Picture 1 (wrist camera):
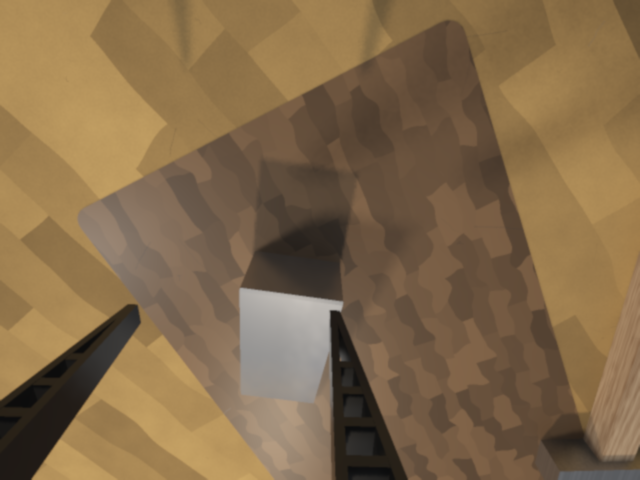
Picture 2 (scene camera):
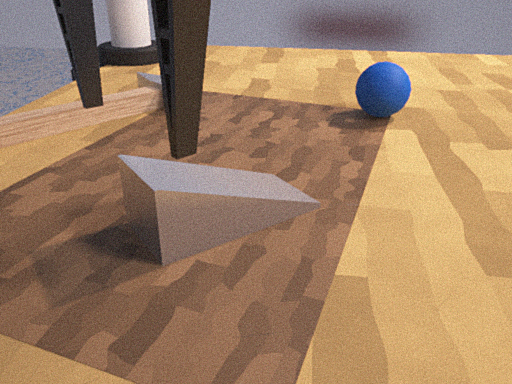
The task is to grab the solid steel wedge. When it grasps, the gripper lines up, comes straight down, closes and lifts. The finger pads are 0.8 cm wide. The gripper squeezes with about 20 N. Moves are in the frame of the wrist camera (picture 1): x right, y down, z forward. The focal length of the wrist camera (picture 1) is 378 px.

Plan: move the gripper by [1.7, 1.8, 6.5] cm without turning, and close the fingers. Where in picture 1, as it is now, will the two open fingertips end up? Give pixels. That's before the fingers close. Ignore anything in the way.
[230, 323] and [357, 326]

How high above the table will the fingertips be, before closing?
1.3 cm

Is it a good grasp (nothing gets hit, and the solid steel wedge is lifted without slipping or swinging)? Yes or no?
Yes
